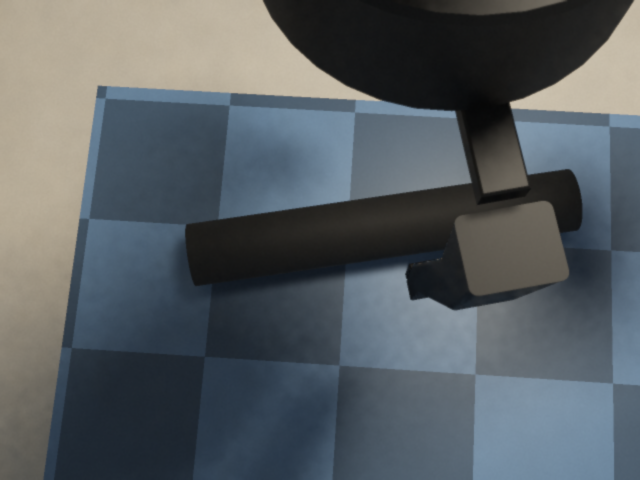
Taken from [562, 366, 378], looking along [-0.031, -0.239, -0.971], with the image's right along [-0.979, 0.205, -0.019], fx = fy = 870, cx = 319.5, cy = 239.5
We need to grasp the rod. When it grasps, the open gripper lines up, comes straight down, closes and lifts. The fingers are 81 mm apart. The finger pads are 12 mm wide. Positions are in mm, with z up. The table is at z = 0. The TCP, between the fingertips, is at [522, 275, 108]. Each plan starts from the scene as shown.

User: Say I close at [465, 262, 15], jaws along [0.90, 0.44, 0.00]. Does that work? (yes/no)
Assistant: no

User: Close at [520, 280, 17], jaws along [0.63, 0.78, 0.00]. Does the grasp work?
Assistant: No.

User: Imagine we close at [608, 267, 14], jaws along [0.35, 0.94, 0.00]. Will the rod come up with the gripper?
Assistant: No.

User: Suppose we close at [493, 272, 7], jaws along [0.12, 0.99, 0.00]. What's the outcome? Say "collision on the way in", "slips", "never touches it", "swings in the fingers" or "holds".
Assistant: holds

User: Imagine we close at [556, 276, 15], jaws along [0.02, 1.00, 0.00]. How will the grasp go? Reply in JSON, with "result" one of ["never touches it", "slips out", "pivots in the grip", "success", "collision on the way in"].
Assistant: {"result": "success"}

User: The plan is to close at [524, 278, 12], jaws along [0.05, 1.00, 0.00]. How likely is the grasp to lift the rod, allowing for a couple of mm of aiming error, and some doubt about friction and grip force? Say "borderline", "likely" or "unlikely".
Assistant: likely
